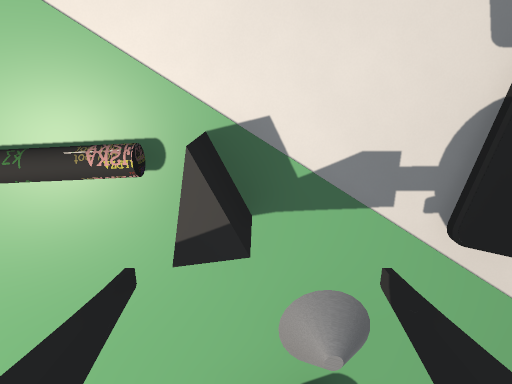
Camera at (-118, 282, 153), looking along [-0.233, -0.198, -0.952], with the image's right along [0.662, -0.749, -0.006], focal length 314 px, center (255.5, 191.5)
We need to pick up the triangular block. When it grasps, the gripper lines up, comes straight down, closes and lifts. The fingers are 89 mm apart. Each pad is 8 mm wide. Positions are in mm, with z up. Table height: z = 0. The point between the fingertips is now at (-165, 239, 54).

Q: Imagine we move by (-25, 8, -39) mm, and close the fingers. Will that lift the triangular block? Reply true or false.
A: false

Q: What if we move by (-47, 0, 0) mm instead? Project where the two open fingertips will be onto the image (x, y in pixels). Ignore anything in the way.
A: (68, 352) and (291, 353)

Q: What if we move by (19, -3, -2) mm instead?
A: (175, 242) and (424, 242)
